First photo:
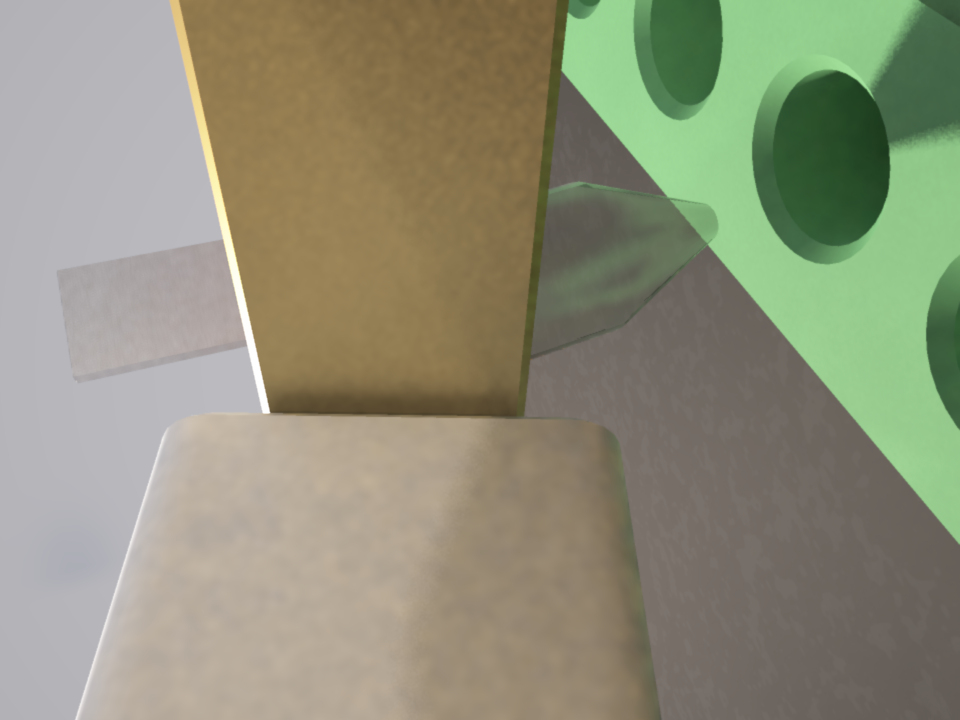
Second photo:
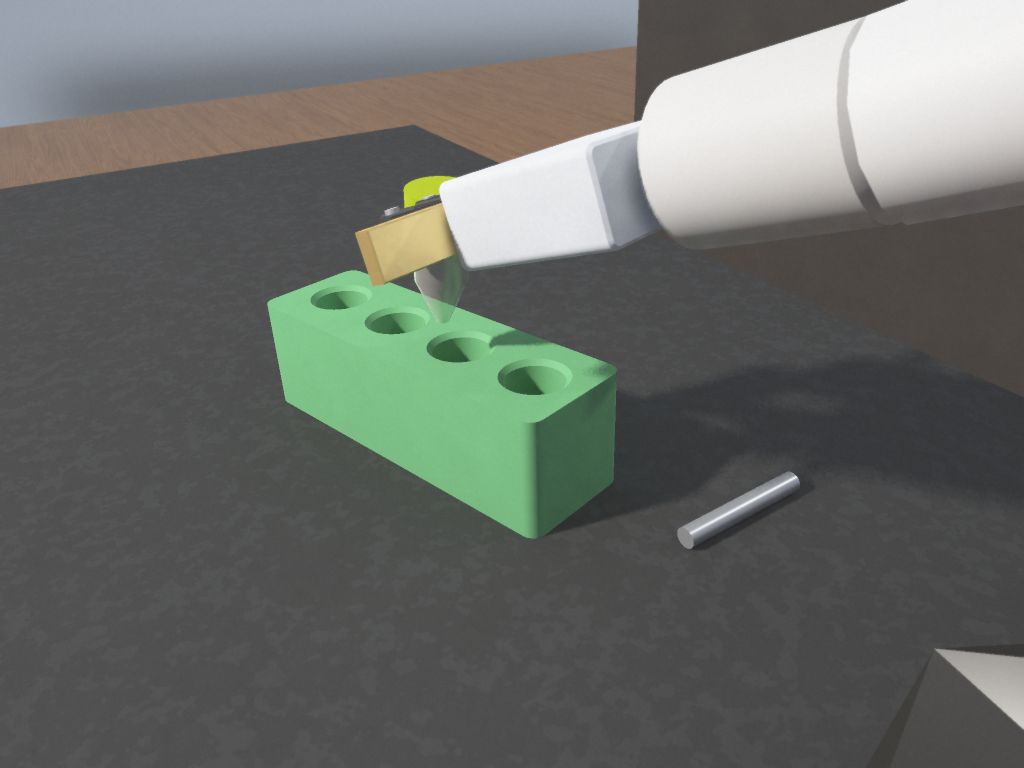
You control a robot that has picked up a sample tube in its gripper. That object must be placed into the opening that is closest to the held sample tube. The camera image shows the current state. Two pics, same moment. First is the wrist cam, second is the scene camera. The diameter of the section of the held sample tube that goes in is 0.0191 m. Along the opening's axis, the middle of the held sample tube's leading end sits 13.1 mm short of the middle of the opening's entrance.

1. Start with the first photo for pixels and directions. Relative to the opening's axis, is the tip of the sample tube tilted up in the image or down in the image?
up

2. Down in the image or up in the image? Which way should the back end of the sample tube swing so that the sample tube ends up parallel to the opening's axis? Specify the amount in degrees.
5 deg up

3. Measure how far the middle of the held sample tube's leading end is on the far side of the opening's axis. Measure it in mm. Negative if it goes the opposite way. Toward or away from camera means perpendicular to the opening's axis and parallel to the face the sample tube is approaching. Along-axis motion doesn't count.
+5.6

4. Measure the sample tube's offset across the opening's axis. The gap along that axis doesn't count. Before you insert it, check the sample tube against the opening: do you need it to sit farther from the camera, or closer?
Closer

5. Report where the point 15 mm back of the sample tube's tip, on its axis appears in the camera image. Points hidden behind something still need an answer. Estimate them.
(607, 252)

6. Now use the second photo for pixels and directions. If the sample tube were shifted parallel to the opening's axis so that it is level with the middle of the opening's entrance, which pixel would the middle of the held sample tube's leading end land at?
(445, 351)

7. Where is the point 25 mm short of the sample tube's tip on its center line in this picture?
(440, 258)

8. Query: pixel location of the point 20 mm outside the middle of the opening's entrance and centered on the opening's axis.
(457, 297)

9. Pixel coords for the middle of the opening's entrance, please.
(461, 345)

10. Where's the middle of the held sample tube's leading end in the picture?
(442, 320)

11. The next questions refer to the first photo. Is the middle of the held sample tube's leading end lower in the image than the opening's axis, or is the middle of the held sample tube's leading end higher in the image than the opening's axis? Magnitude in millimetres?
4.6 mm lower

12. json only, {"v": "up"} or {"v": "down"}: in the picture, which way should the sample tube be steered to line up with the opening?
{"v": "up"}

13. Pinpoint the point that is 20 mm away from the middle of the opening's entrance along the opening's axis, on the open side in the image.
(675, 190)

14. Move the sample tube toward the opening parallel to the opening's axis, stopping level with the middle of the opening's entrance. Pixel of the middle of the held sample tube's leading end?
(792, 203)

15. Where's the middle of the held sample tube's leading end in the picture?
(706, 221)

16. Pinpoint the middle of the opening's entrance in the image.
(813, 162)

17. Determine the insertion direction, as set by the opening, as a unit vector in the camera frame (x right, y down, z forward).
[0.94, -0.23, 0.26]

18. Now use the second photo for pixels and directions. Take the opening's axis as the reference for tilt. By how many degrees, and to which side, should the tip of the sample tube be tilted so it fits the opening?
2° to the right
